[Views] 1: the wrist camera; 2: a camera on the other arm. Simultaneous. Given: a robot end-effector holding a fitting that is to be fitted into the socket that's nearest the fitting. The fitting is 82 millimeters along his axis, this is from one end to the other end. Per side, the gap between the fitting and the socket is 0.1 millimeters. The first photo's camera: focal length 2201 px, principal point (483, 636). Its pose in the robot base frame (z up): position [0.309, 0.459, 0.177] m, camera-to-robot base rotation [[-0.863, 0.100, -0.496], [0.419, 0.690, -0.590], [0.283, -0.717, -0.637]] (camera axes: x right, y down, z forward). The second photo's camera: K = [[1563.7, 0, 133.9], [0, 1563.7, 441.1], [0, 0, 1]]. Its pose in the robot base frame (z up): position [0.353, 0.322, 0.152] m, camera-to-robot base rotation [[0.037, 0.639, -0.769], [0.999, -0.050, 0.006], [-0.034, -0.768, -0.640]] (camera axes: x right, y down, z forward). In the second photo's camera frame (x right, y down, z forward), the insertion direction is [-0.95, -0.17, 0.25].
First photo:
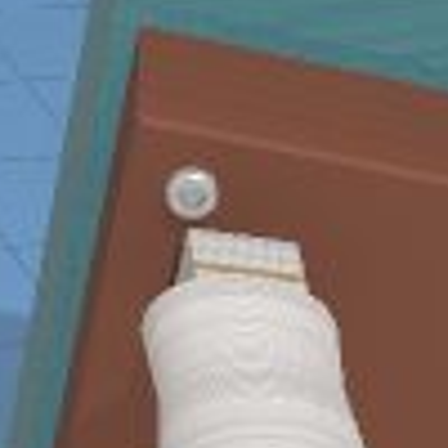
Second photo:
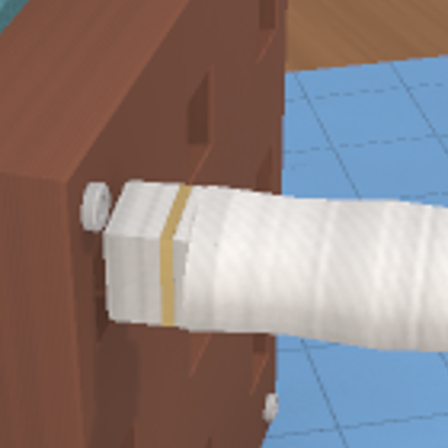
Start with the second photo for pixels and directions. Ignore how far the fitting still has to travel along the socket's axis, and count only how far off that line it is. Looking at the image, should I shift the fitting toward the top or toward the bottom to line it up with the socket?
Shift it toward the bottom of the image.
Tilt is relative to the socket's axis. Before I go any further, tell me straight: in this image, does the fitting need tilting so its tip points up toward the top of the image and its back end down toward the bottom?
Yes
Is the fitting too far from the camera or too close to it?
Too close to the camera, by 1.9 mm.
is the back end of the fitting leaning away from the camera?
yes
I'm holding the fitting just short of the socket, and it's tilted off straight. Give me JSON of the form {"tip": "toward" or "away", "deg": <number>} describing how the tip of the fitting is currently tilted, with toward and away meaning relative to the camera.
{"tip": "toward", "deg": 4}
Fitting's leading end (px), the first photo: (231, 278)
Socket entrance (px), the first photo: (224, 306)
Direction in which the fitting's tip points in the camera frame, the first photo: [-0.18, -0.69, 0.70]
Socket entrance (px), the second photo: (112, 277)
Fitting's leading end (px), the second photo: (117, 249)
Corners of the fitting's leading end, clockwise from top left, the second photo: (125, 183), (129, 263), (108, 316), (103, 234)
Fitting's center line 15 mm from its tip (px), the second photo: (282, 264)
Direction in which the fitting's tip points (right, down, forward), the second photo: [-0.97, -0.11, 0.20]
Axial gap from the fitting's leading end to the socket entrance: 0.6 mm
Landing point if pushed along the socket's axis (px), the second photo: (110, 248)
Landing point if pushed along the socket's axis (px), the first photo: (230, 274)
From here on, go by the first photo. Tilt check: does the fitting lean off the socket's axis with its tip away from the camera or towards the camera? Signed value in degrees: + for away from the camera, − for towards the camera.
-1
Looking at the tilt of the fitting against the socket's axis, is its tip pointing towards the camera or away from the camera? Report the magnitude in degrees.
1° towards
